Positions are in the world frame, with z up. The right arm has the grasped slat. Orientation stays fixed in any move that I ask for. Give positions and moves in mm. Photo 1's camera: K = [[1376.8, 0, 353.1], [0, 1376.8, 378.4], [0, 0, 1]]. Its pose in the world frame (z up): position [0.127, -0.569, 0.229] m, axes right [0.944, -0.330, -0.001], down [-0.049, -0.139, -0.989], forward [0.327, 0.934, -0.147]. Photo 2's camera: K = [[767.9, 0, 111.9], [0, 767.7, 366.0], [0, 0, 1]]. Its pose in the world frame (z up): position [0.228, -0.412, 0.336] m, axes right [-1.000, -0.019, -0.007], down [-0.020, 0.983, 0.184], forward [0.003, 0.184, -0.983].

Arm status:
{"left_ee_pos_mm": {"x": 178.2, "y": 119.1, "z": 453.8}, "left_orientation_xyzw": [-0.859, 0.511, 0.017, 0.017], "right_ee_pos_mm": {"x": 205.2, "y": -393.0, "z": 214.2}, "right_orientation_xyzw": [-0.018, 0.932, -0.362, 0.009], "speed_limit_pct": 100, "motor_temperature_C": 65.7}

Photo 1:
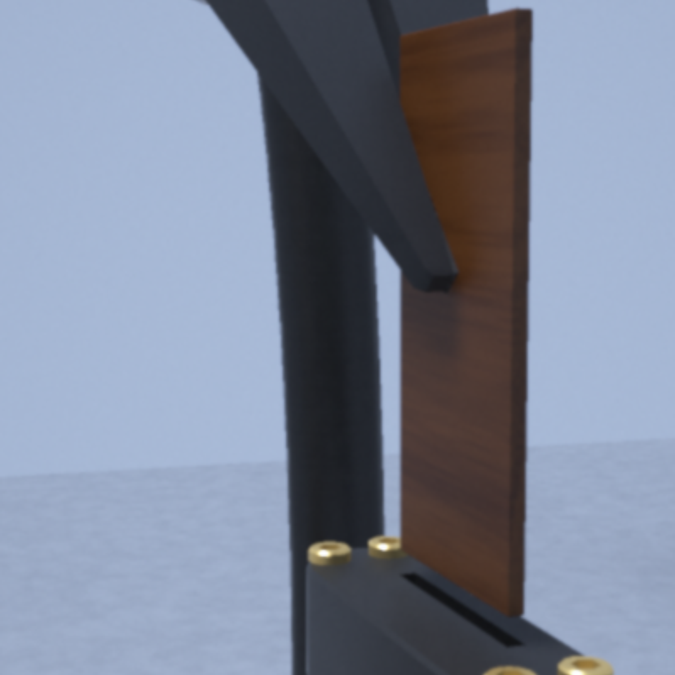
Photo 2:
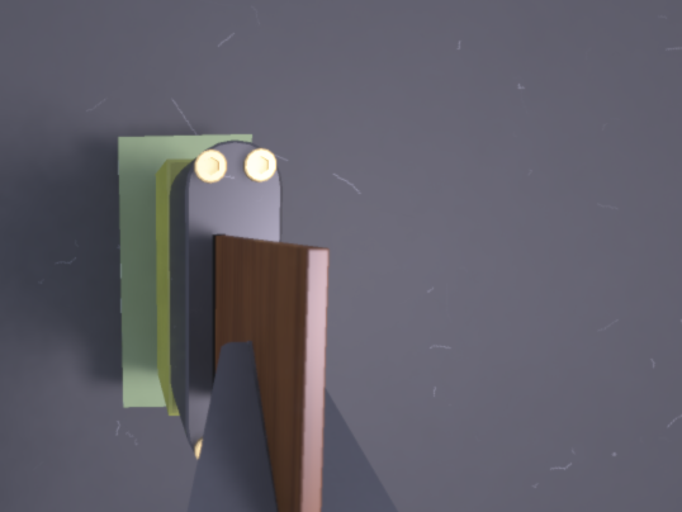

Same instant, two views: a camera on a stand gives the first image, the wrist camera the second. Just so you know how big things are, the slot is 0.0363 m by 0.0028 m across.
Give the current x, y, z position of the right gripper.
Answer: {"x": 205.2, "y": -393.0, "z": 214.2}
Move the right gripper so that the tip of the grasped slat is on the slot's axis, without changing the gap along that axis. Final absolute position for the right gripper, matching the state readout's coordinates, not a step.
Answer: {"x": 205.2, "y": -393.0, "z": 214.2}
